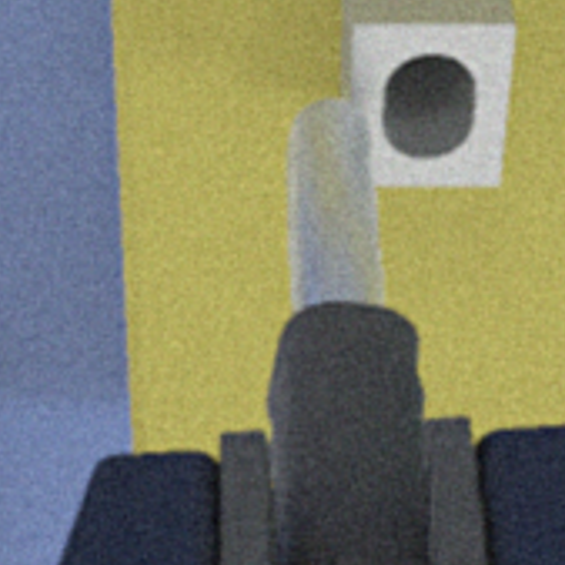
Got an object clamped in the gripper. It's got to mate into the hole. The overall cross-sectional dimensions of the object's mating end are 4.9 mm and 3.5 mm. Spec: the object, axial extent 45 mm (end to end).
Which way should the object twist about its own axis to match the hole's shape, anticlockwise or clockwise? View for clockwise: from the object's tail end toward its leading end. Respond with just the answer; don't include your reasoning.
Anticlockwise
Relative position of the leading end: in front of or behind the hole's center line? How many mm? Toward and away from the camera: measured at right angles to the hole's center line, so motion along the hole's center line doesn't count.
Behind, 0.4 mm
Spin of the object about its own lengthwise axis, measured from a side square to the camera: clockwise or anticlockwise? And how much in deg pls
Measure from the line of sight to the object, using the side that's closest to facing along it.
Clockwise, 13.5°
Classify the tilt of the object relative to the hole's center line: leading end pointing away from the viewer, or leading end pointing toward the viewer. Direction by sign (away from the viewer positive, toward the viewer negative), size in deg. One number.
0.0
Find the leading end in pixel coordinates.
(327, 143)
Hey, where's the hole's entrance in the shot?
(428, 107)
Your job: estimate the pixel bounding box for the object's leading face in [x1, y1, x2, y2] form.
[285, 96, 369, 188]
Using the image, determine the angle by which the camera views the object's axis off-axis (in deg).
35.3°
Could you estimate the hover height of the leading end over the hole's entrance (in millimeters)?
1.3 mm
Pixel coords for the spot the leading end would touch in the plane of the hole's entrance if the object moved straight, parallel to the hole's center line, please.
(326, 125)
